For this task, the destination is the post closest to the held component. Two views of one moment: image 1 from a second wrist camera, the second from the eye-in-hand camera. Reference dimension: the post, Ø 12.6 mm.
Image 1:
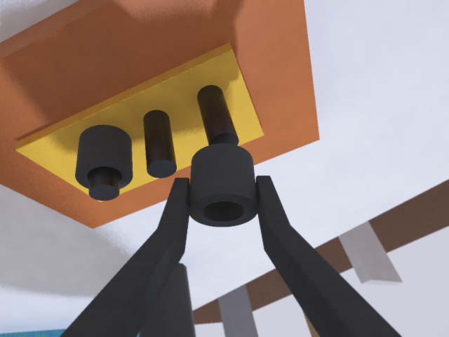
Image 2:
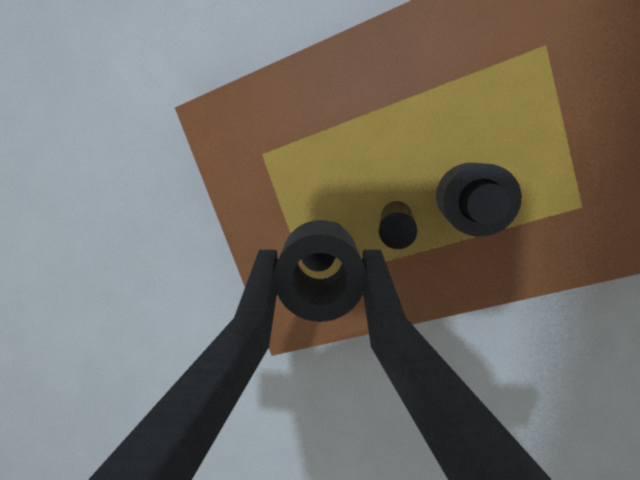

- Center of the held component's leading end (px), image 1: (222, 163)
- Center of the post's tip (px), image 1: (224, 143)
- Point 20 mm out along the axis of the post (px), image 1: (235, 183)
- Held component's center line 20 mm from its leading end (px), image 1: (223, 207)
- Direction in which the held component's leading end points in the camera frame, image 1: [-0.02, -0.80, 0.60]
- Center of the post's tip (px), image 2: (317, 254)
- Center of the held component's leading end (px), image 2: (319, 257)
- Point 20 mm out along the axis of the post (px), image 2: (303, 272)
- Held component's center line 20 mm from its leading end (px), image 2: (319, 277)
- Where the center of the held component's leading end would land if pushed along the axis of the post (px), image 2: (324, 250)
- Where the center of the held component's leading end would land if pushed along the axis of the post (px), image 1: (217, 147)

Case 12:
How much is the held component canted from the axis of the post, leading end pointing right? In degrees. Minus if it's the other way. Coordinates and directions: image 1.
11

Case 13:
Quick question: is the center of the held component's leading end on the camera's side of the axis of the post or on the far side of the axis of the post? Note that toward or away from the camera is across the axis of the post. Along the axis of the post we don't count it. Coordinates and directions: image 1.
Far side

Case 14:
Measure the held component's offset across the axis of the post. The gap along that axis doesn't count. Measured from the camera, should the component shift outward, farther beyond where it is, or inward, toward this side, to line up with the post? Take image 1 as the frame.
Inward
